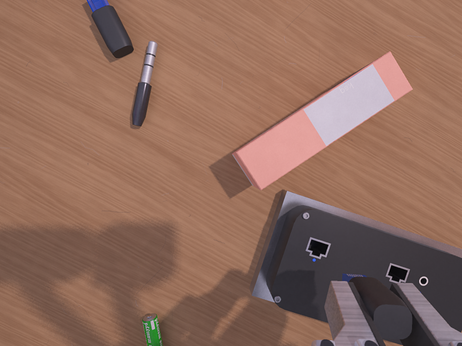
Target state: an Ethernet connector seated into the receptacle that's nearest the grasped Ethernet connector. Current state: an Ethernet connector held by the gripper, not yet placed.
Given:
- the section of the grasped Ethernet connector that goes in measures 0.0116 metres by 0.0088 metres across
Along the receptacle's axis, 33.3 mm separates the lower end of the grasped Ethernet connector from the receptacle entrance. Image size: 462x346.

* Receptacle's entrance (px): [318, 247]
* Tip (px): [353, 280]
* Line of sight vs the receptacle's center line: 26 degrees
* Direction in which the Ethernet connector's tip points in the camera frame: [0.08, 0.01, 1.00]
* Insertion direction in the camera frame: [-0.06, -0.04, 1.00]
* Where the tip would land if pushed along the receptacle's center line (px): [327, 259]
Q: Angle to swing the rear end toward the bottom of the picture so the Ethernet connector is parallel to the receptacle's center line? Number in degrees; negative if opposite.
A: +3
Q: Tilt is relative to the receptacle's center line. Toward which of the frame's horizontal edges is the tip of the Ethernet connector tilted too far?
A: Toward the bottom edge
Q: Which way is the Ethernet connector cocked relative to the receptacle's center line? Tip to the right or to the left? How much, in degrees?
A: 8 degrees right
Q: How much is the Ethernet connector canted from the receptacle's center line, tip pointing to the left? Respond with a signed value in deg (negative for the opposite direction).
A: -8
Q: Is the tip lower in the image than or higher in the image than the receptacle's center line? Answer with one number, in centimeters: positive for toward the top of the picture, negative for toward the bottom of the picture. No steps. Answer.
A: -0.8
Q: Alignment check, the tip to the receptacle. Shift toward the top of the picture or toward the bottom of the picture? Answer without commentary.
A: Up
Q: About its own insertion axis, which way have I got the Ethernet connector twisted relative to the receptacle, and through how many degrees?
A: Counterclockwise, through 17 degrees.
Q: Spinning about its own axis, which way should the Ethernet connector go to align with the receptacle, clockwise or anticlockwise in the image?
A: It should go clockwise.
